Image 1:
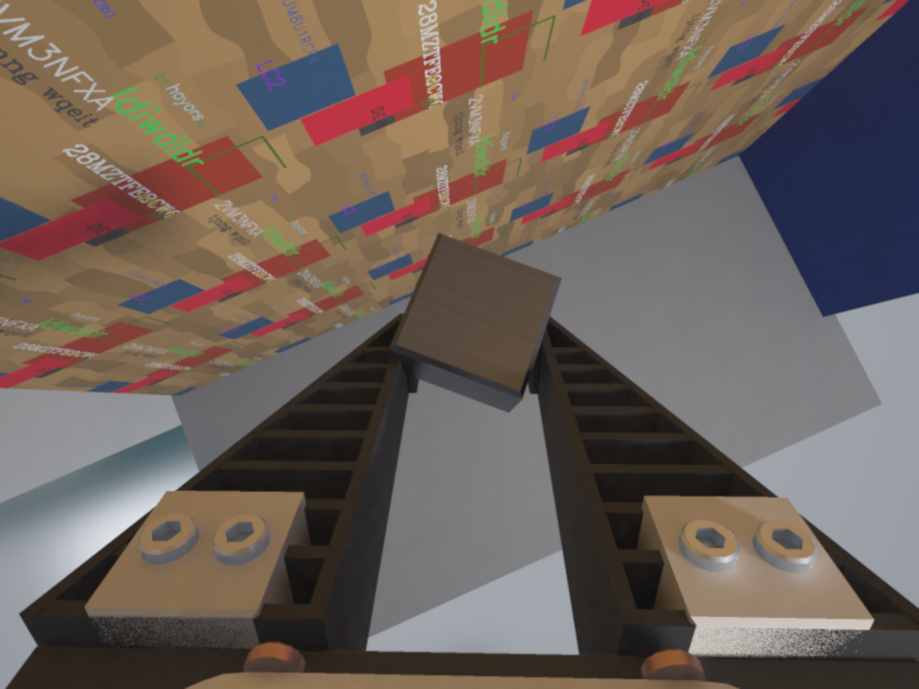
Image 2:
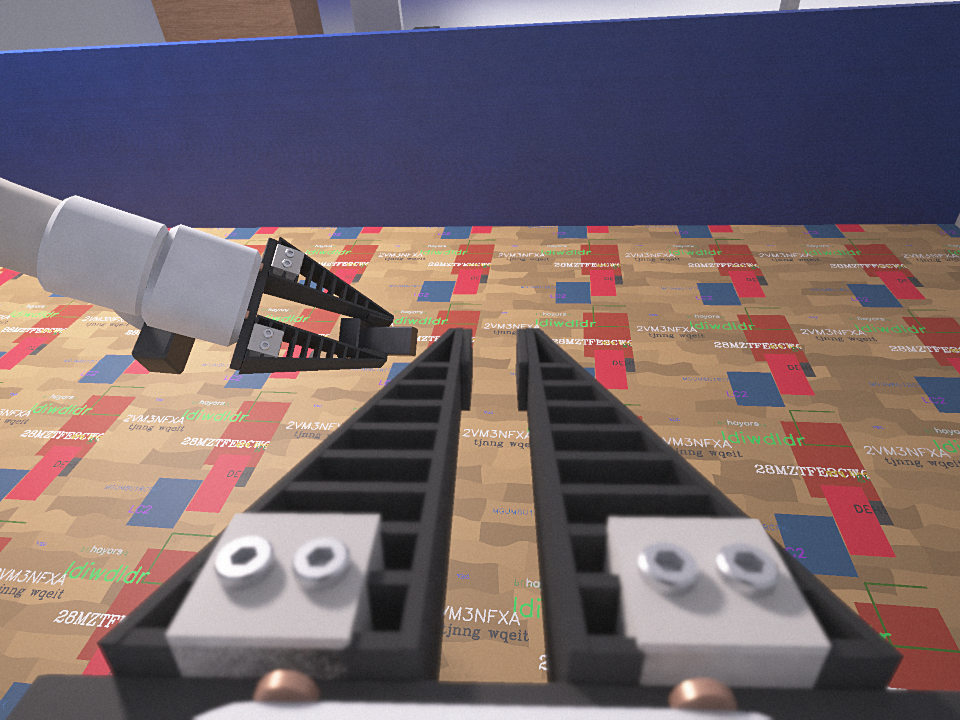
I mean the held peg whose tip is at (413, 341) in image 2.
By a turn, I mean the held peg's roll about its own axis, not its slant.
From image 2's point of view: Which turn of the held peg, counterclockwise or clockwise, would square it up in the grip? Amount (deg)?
clockwise, 19°
